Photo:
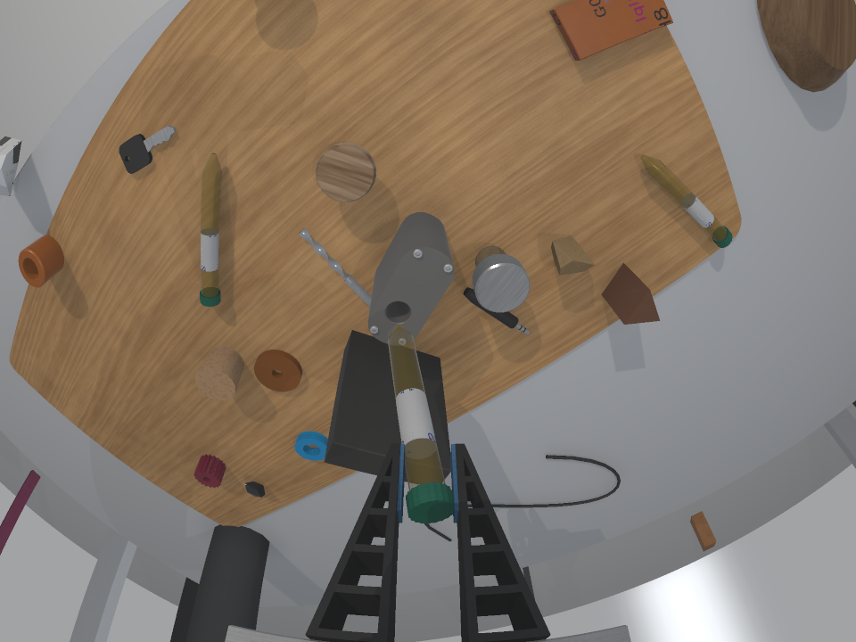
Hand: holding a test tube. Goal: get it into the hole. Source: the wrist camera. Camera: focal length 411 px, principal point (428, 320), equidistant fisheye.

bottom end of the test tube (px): (398, 327)
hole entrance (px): (398, 312)
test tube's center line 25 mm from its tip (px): (404, 360)
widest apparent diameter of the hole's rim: 25 px
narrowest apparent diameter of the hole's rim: 21 px
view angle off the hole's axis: 32°
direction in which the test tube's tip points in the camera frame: [-0.16, -0.56, 0.82]
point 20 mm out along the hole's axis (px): (397, 335)
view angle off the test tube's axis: 35°
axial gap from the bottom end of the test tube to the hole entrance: 13 mm
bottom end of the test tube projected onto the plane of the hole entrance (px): (398, 312)
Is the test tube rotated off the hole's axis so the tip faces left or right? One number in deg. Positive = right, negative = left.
-6
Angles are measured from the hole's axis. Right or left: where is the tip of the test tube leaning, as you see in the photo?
left
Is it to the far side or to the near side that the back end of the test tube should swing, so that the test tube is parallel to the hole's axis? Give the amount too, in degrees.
1° to the near side
